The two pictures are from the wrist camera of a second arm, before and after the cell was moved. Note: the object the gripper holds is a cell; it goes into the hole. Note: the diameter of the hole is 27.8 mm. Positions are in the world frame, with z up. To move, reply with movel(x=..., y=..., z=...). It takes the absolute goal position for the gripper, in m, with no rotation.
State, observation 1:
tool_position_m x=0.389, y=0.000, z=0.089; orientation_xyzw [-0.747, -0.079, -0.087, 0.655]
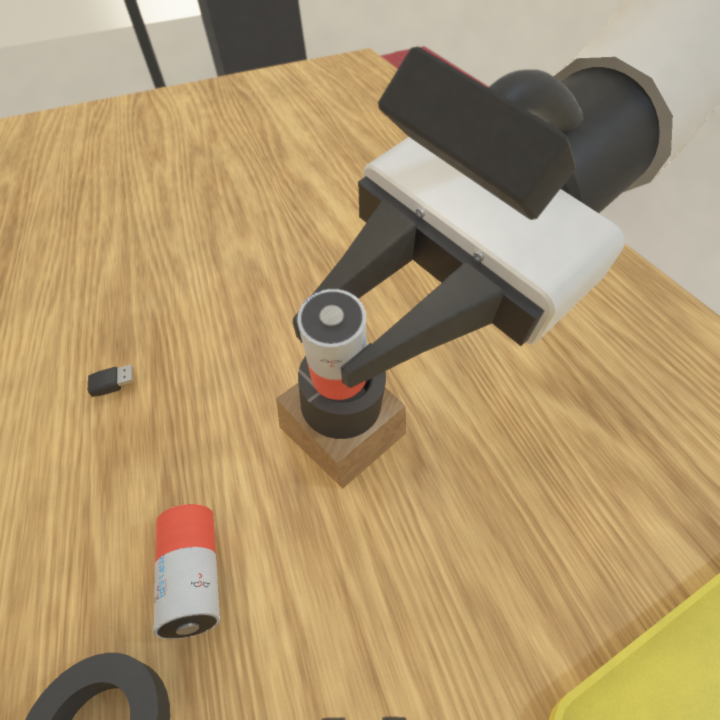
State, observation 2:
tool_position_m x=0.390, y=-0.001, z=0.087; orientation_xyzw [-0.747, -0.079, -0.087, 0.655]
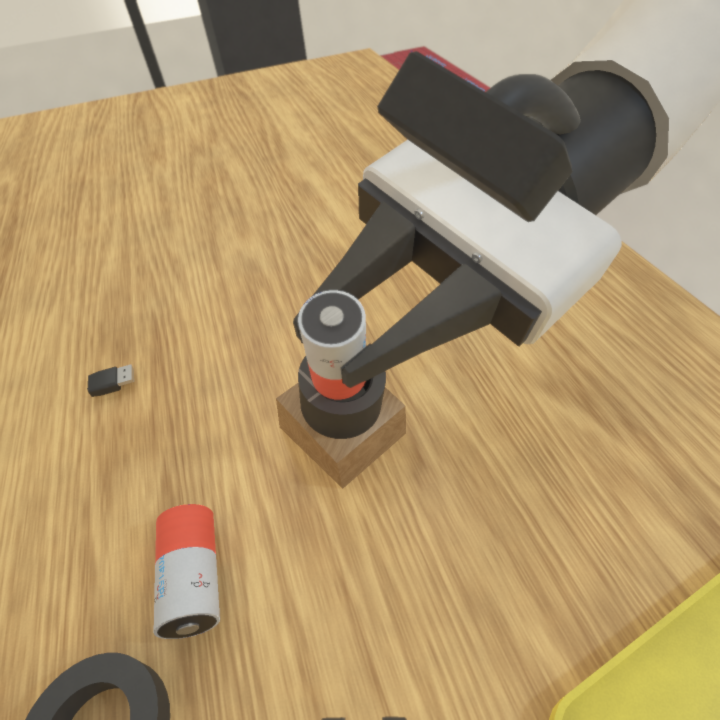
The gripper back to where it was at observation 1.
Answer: movel(x=0.389, y=0.000, z=0.089)
